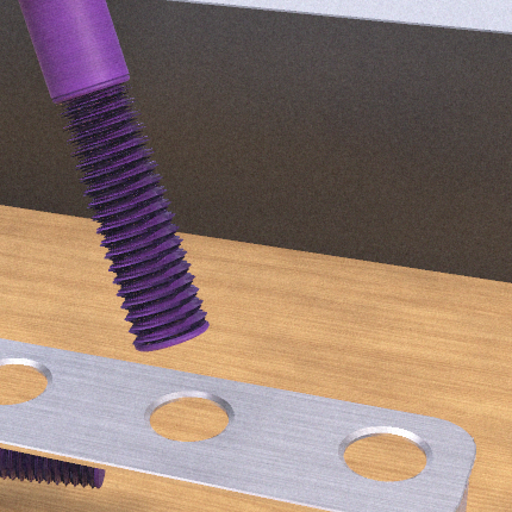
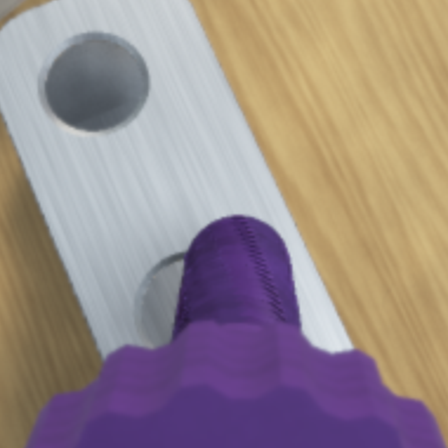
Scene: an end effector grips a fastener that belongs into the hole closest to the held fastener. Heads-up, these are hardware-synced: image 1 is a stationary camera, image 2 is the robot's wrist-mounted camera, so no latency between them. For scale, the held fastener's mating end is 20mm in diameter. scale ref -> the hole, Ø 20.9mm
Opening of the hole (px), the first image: [189, 415]
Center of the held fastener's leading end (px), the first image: [173, 338]
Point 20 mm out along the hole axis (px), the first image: [187, 350]
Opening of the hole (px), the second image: [192, 309]
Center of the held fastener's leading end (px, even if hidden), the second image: [237, 265]
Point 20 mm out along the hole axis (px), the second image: [191, 293]
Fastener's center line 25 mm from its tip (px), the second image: [237, 307]
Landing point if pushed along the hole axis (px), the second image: [235, 290]
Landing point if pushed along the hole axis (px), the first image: [175, 434]

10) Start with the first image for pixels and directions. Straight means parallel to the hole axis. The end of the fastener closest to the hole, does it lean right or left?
It leans right.

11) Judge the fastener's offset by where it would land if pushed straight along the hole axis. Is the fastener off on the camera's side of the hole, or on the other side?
the camera's side

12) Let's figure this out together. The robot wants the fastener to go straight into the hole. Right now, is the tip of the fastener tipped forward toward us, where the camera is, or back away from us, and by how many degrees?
Forward toward us, 19 degrees.

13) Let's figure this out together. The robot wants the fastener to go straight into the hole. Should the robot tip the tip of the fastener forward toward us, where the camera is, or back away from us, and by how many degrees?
Back away from us, 19 degrees.

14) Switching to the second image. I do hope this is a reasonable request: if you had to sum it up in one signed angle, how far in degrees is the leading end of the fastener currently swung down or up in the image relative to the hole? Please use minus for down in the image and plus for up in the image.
+25°

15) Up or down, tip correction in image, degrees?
Down 25°

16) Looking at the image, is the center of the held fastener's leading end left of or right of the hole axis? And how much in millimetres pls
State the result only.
8.5 mm right

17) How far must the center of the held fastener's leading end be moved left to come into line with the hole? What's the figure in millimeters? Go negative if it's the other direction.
8.5
